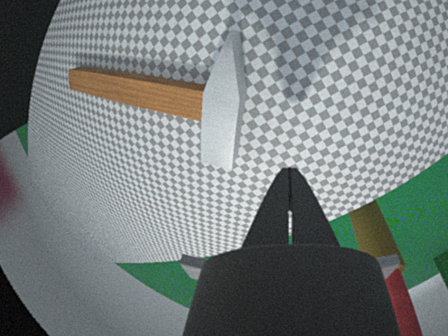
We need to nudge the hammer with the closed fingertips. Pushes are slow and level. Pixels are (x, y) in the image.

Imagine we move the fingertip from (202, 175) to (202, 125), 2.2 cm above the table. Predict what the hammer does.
It slides along with almost no turn.
